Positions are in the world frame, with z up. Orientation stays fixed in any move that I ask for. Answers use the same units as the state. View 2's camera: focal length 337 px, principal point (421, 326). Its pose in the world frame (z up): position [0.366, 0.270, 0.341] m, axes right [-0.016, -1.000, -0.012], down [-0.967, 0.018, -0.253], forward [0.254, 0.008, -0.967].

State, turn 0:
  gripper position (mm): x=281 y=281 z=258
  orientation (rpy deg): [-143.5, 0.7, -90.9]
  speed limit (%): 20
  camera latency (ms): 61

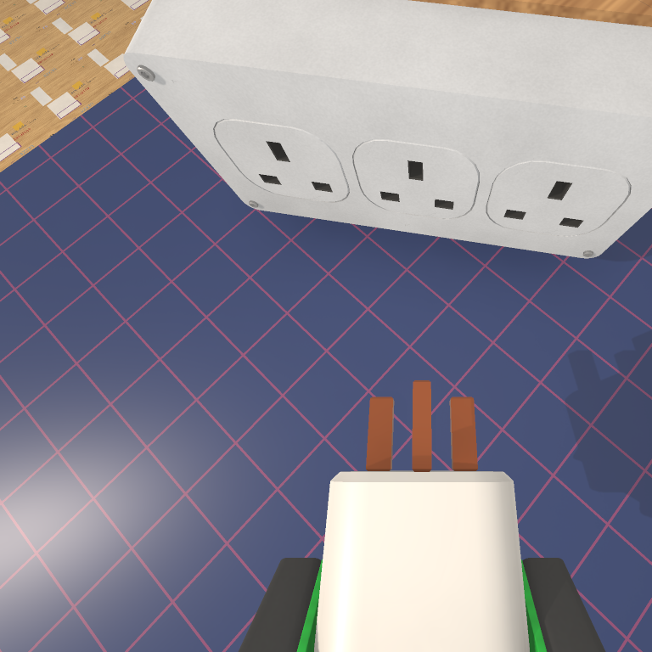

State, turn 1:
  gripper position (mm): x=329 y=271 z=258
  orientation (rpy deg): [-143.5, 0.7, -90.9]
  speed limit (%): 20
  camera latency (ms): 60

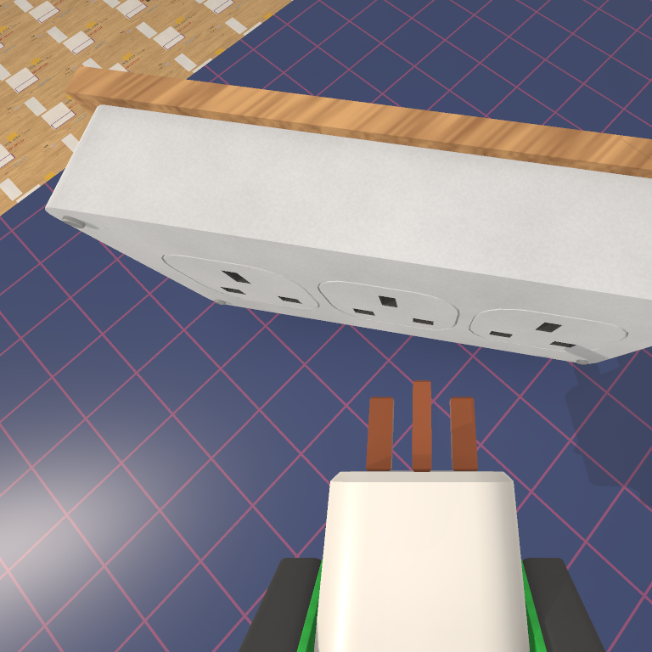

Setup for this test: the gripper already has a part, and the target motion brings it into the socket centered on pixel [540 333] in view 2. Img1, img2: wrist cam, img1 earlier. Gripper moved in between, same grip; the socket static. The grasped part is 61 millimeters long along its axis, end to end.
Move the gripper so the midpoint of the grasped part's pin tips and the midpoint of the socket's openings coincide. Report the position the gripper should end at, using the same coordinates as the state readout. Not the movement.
x=348 y=232 z=236
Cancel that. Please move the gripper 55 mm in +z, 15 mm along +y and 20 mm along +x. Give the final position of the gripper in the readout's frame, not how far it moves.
x=349 y=286 z=313
